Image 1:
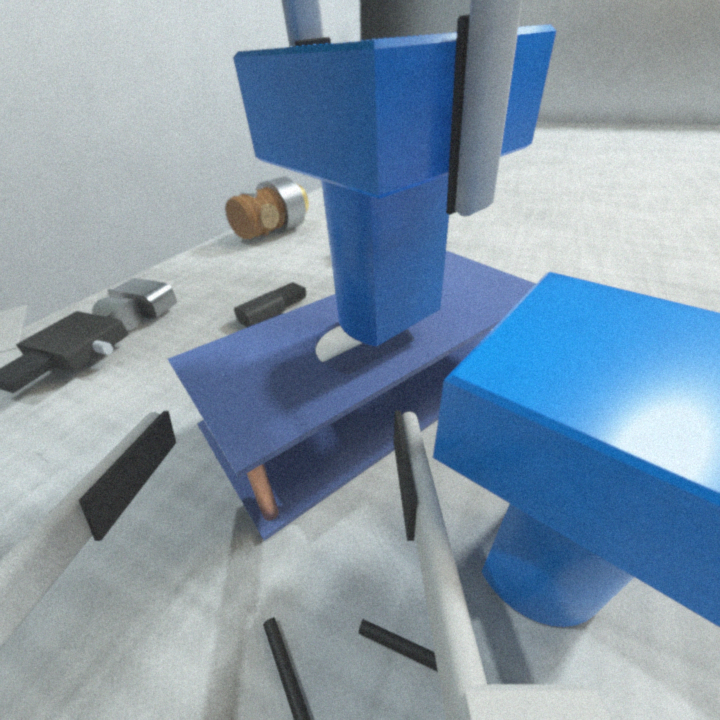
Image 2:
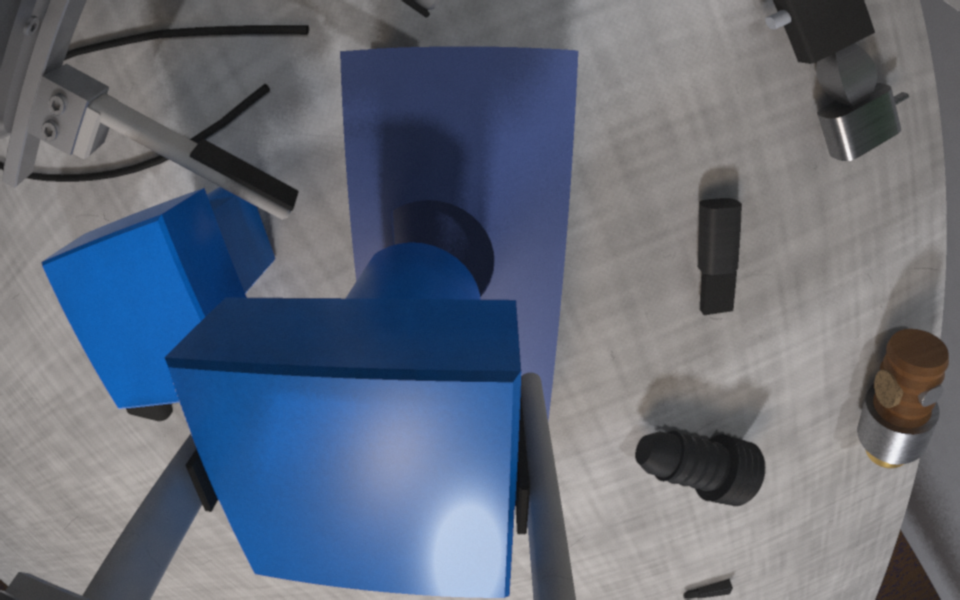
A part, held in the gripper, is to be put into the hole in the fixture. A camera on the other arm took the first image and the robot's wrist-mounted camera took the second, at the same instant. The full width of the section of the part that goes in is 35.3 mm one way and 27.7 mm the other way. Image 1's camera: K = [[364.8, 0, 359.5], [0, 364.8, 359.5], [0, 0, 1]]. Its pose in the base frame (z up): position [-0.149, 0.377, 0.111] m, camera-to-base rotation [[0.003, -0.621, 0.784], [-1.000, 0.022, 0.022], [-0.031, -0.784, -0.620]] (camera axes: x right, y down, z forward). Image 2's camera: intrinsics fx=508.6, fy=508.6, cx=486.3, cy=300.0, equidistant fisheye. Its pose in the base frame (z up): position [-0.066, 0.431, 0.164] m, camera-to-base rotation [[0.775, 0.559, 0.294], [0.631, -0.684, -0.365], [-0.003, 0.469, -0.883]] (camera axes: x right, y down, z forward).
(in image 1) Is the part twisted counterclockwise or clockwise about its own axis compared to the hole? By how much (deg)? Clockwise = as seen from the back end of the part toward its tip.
Counterclockwise, 0.9 degrees
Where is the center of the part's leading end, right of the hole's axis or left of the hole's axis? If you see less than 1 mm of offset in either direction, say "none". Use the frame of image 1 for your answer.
Right
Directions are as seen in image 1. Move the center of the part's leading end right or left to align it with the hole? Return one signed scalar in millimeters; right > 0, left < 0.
-9
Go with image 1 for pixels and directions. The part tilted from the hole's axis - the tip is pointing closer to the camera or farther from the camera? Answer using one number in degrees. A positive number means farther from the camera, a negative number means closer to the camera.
2.9
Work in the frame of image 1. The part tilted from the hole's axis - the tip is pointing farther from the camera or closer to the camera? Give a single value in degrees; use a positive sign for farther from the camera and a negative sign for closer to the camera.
2.9
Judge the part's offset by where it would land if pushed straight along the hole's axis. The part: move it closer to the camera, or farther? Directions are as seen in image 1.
Closer
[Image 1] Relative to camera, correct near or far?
Near
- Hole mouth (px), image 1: (365, 342)
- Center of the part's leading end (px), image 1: (389, 316)
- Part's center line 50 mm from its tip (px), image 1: (387, 154)
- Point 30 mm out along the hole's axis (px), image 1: (362, 262)
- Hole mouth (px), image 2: (430, 261)
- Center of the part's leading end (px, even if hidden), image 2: (415, 303)
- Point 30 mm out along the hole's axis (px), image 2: (417, 315)
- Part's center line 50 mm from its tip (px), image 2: (377, 418)
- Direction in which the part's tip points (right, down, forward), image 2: [0.02, -0.42, 0.91]
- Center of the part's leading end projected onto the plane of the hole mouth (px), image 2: (419, 288)
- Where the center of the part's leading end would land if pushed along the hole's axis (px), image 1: (389, 338)
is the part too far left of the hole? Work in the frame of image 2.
yes
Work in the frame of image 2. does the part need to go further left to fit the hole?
no
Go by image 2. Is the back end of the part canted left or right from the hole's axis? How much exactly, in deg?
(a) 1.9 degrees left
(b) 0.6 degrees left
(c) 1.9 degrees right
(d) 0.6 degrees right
a
